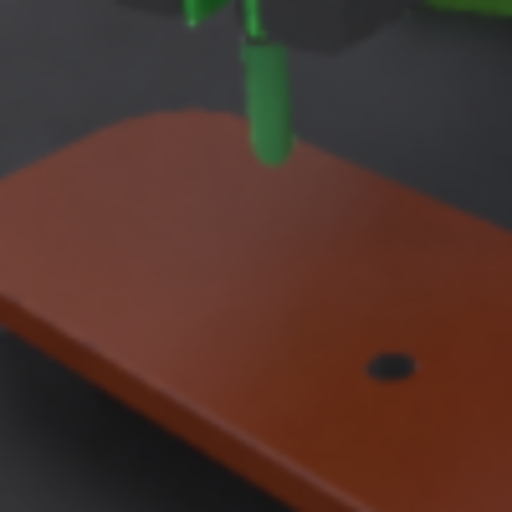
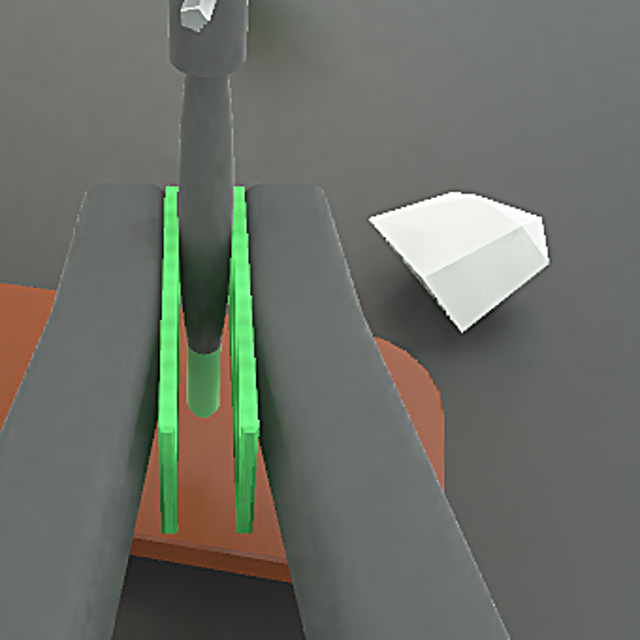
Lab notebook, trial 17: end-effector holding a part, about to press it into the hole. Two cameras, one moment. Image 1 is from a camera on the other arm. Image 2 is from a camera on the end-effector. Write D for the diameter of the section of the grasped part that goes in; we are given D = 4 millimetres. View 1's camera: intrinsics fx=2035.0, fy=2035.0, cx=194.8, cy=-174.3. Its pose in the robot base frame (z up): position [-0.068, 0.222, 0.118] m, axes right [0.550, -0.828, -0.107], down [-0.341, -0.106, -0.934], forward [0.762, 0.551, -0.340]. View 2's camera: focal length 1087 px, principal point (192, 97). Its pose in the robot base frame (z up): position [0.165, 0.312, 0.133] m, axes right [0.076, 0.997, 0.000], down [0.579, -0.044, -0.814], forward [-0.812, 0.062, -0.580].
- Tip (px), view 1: (274, 158)
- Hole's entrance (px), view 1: (391, 367)
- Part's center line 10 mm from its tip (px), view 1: (266, 65)
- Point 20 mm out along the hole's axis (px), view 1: (373, 165)
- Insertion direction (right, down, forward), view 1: [0.11, 0.93, 0.34]
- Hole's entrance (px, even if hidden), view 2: (50, 367)
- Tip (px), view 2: (203, 409)
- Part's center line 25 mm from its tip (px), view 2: (204, 270)
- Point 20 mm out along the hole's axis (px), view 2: (38, 265)
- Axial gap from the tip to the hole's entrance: 8.0 mm
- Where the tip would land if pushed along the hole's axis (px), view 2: (203, 448)
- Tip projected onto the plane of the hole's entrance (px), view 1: (282, 230)

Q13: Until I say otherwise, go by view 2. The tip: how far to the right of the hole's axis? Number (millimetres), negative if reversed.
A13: +20.1

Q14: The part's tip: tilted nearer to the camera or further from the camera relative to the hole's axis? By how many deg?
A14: Further, 1 deg

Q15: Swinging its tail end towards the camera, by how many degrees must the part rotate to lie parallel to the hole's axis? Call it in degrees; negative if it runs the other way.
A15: -1

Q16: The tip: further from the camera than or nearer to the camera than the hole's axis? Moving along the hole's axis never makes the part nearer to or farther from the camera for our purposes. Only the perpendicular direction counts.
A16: Nearer

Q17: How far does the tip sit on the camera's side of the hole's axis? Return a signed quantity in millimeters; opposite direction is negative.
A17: +15.7

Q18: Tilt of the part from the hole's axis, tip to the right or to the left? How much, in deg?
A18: 0 deg
